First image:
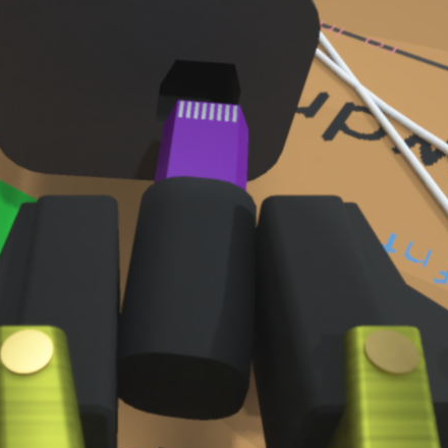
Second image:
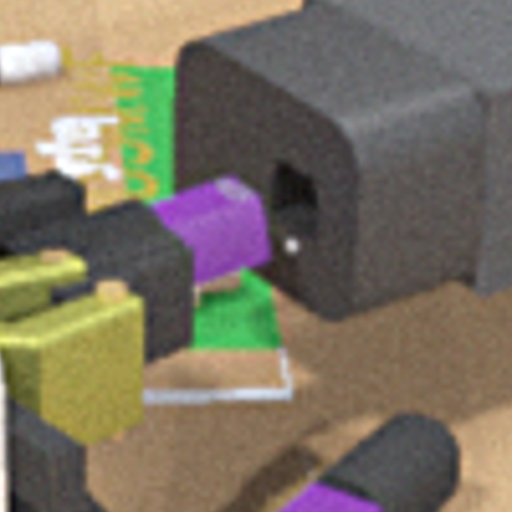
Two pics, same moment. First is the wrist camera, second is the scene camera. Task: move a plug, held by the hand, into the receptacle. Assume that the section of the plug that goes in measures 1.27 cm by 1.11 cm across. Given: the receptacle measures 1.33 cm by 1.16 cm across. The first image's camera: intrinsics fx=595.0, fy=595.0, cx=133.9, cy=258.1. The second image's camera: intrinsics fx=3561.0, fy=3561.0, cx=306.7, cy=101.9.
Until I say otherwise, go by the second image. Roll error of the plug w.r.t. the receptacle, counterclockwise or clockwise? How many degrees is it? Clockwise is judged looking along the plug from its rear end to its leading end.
Counterclockwise, 5°
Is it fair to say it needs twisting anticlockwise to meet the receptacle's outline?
No
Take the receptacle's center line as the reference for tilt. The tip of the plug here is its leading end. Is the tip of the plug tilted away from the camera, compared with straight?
No
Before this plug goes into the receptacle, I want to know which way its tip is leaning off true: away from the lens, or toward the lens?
Toward the lens
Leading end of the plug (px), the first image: [205, 131]
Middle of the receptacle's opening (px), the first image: [199, 94]
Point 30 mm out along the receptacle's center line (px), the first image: [215, 224]
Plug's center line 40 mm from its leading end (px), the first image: [181, 368]
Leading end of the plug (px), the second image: [248, 216]
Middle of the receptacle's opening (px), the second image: [294, 199]
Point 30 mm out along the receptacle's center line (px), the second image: [147, 247]
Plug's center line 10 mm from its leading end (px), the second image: [195, 233]
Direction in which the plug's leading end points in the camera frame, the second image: [0.86, -0.28, 0.43]
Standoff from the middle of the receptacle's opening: 9.8 mm
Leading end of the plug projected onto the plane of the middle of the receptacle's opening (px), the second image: [295, 200]
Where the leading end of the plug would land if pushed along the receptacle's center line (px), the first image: [200, 94]
